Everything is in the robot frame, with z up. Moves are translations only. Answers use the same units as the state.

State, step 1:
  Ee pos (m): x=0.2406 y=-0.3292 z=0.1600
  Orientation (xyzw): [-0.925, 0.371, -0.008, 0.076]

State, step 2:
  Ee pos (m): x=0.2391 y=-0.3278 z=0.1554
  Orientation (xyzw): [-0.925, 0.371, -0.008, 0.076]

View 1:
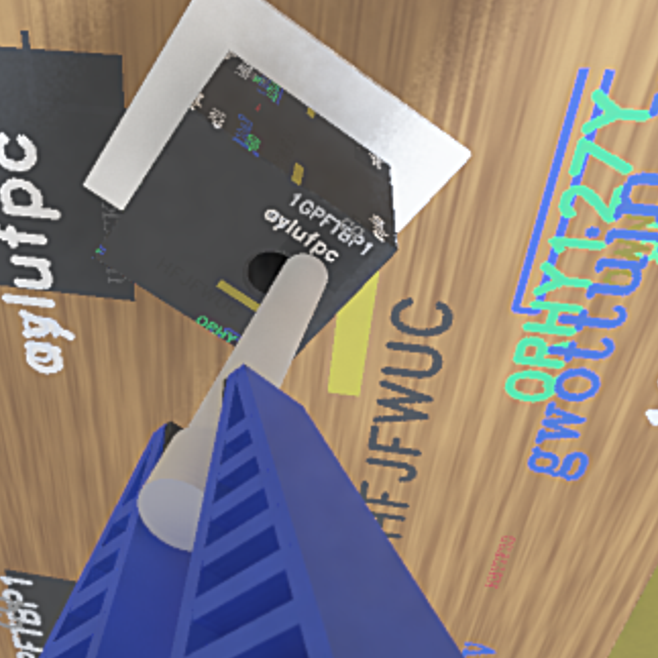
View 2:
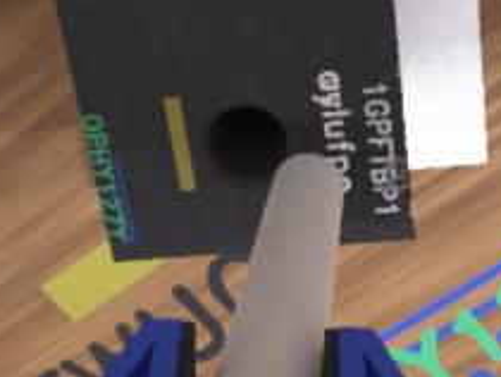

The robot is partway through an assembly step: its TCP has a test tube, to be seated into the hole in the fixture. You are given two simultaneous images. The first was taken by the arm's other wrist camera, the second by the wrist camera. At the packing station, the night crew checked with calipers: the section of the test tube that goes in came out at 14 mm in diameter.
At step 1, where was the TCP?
x=0.2406 y=-0.3292 z=0.1600
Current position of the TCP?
x=0.2391 y=-0.3278 z=0.1554
